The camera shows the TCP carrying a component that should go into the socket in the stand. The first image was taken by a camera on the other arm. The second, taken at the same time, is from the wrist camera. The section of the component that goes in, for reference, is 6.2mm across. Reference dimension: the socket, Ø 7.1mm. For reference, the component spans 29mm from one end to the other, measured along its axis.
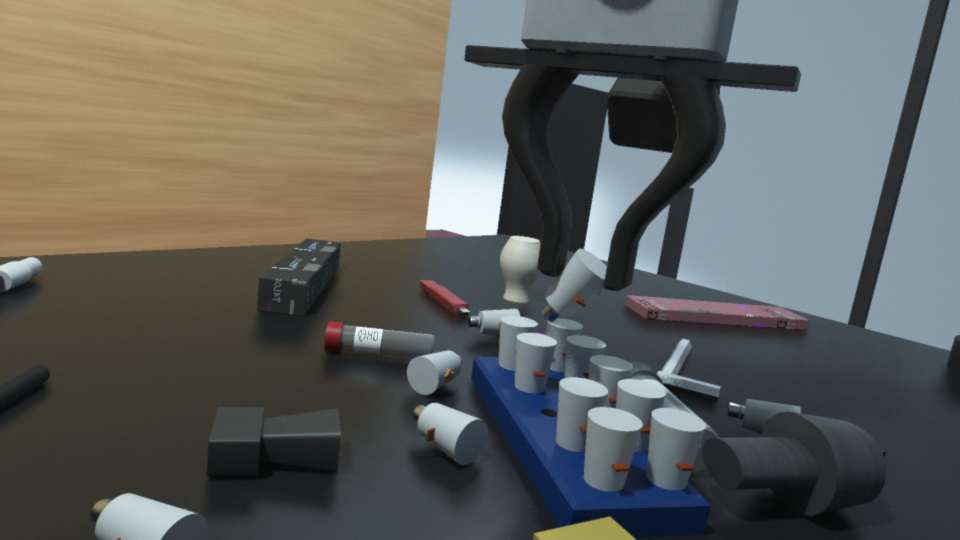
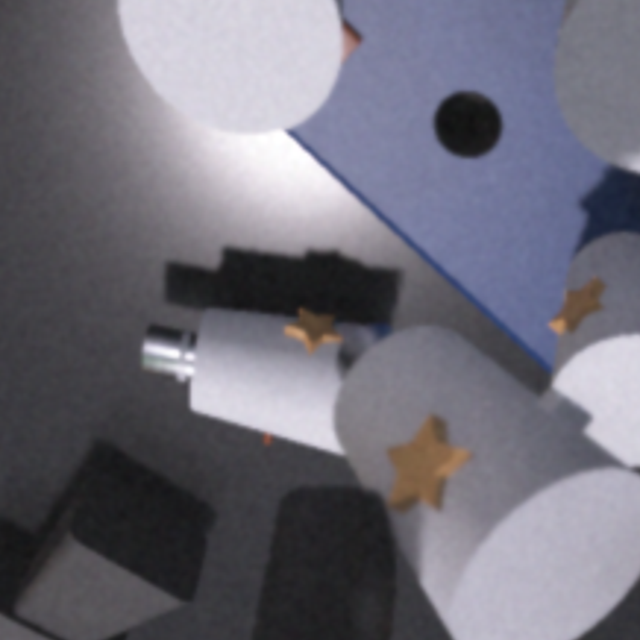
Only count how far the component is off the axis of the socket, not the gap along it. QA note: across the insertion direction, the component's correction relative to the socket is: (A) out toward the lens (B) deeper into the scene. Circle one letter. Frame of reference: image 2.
A
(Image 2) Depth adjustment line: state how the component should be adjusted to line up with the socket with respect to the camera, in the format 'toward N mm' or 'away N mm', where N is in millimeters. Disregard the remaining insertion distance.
toward 1.3 mm
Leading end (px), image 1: (548, 316)
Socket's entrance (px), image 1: (549, 412)
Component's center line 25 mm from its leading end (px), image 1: (589, 271)
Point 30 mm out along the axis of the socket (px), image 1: (561, 341)
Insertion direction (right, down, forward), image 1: [-0.13, 0.97, 0.21]
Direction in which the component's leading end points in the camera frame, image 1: [-0.58, 0.70, 0.41]
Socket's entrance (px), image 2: (468, 125)
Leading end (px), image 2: (368, 355)
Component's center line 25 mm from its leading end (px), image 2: (531, 540)
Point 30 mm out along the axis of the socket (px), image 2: (455, 294)
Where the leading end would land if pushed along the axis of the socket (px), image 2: (402, 126)
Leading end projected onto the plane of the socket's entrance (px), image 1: (533, 407)
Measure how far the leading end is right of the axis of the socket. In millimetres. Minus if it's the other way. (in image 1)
-6.5
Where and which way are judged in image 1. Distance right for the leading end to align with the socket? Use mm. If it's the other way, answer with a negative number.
6.5
